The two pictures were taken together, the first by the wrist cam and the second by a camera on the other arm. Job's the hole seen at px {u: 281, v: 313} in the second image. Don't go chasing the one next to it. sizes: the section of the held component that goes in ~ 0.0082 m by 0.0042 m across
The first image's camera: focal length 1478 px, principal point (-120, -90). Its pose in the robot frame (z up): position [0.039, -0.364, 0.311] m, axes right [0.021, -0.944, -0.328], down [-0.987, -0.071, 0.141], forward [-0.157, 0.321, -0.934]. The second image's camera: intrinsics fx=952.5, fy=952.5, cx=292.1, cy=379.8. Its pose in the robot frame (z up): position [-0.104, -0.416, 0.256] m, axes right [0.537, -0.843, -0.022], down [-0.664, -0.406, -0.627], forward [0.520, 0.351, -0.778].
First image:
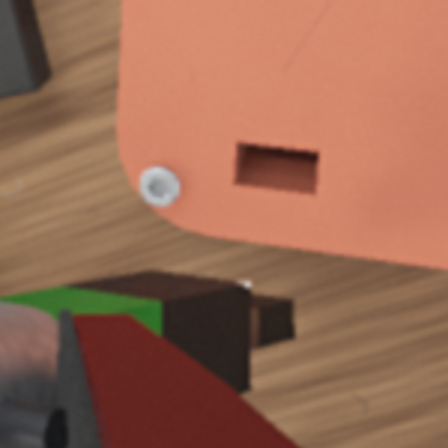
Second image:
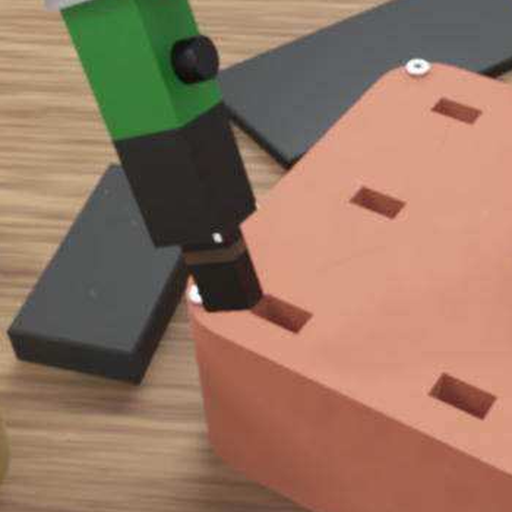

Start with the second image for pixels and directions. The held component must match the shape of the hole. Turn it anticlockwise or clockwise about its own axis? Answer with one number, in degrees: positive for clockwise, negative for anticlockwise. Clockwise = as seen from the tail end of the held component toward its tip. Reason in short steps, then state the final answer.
Across its tip, its midline runs from (214, 306) to (257, 304)
Matched to the hole, that would run from (216, 304) to (255, 305)
So it's rolled about 8° anticlockwise
Answer: 8
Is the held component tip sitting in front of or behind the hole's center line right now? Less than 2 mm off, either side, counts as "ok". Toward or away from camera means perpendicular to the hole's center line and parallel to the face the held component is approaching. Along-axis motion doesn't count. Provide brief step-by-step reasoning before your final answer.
The second image: tip at (235, 305), hole at (281, 313)
The first image: tip at (261, 313), hole at (276, 168)
Let g be the gap along the axis, d the offset away from the second image's camera, and s the offset to the right in the second image
s ≈ -7.1 mm
In the second image it looks 1.5 mm out along the axis: 0.68 g + 0.73 d + 0.02 s = 1.5
In the first image it looks 15.4 mm out along the axis: 0.31 g - 0.65 d - 0.69 s = 15.4
Solving: g = 13.1 mm, d = -9.9 mm
Answer: In front
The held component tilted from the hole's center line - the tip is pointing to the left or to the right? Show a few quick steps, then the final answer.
Tip at (235, 305)
30 mm back along its center line: (162, 106)
If it were straight, that would be at (218, 136)
The difference has a component of 58.4 px to the left
At about 7.86 px/mm, that's 58.4 / 7.86 = 7.4 mm
Its tail end leans asin(7.4 / 30) = 14° that way, so its tip points to the right
Answer: Right
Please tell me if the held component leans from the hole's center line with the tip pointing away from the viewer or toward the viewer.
Toward
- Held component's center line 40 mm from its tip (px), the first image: (31, 369)
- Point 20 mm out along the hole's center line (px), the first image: (260, 227)
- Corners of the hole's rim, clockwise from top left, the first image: (236, 141), (319, 151), (316, 195), (233, 185)
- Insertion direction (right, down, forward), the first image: [0.33, -0.14, 0.93]
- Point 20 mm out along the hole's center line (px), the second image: (277, 221)
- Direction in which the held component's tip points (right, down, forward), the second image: [0.30, 0.84, 0.45]
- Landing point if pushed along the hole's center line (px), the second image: (241, 362)
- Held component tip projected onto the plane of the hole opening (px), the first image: (271, 268)
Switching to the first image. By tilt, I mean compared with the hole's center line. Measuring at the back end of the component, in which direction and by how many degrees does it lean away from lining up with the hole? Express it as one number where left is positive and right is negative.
+27°
